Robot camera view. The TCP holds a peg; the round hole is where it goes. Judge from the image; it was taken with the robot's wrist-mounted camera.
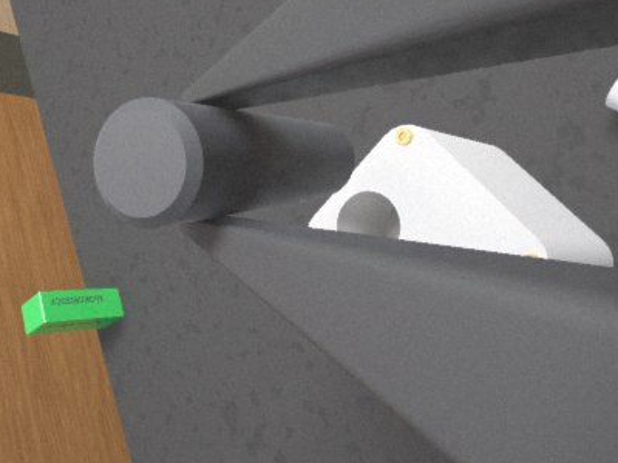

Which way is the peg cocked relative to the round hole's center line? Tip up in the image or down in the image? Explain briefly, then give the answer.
Tip at (318, 160)
50 mm back along its center line: (248, 161)
If it were straight, that would be at (194, 141)
The difference has a component of 16.9 px down in the image
At about 4.24 px/mm, that's 16.9 / 4.24 = 4.0 mm
Its rear end leans asin(4.0 / 50) = 5° that way, so its tip points up in the image
So: up

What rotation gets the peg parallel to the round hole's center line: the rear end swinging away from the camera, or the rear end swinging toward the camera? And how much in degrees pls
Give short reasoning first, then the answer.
Tip at (318, 160)
50 mm back along its center line: (248, 161)
If it were straight, that would be at (194, 141)
The difference has a component of 47.8 px toward the camera
At about 3.0 px/mm, that's 47.8 / 3.0 = 15.9 mm
Its rear end leans asin(15.9 / 50) = 19° that way, so its tip points away from the camera
So: away, 19°

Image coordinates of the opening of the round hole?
(367, 226)

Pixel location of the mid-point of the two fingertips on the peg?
(203, 162)

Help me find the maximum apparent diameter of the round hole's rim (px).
72 px

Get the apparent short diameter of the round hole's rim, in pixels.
64 px

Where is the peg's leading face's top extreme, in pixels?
(321, 129)

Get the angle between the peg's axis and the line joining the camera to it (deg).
18°

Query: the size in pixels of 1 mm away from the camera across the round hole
2.8

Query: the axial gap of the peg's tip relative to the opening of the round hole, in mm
27.3 mm

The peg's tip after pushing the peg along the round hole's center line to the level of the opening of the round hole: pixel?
(369, 168)
